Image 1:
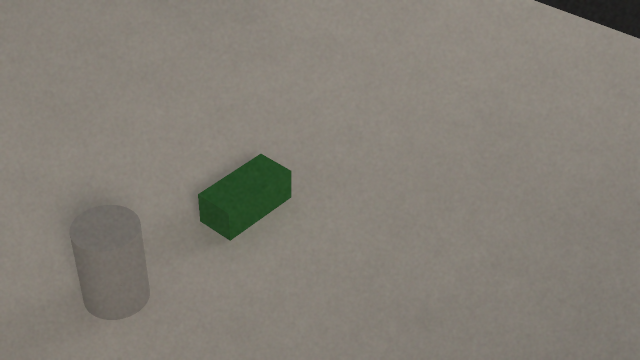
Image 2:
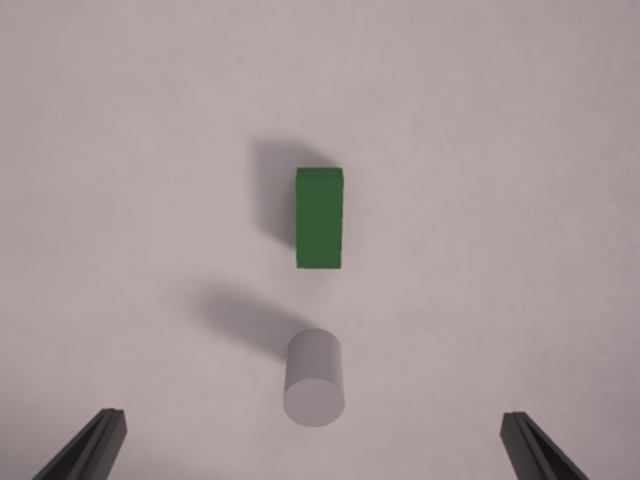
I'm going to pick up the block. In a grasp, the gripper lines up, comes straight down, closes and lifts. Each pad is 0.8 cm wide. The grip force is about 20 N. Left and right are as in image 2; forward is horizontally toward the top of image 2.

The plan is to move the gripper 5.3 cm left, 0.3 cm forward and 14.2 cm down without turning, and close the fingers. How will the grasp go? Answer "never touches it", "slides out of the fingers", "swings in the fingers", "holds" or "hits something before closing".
hits something before closing
